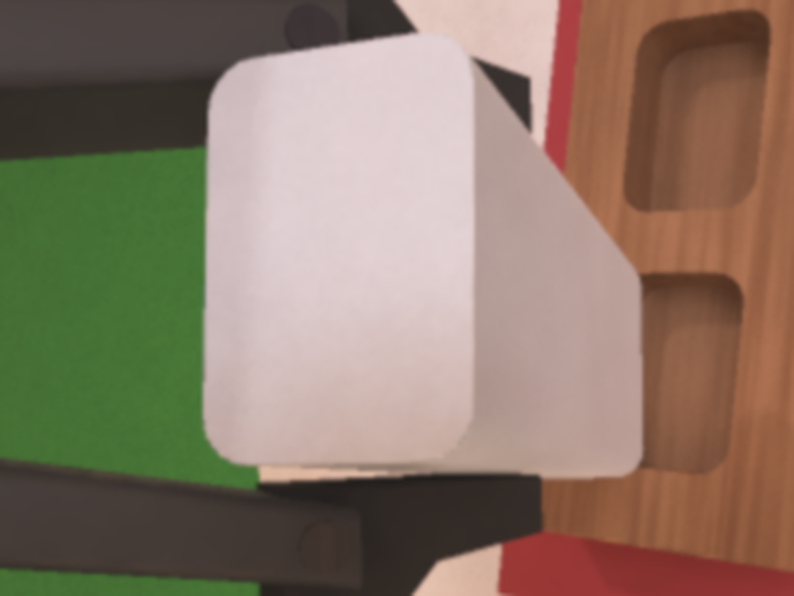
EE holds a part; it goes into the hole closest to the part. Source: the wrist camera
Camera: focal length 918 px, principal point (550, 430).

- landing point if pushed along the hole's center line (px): (655, 391)
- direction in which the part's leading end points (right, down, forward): [0.27, 0.06, 0.96]
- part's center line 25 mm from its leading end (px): (516, 344)

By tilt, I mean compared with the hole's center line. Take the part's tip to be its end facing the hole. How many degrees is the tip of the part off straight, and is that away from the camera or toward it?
14.4°, away from the camera

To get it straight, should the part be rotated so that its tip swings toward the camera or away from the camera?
Toward the camera

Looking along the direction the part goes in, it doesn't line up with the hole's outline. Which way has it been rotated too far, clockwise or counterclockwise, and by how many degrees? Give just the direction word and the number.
counterclockwise 7.2

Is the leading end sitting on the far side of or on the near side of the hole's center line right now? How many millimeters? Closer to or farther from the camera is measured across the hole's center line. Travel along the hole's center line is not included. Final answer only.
1 mm to the far side

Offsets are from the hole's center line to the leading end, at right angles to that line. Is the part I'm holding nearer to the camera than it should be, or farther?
It's farther than it should be.

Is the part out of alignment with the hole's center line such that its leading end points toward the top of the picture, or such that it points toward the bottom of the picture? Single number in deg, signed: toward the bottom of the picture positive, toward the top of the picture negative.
4.2

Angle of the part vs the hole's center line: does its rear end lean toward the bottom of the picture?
no
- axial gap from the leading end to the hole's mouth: 32 mm
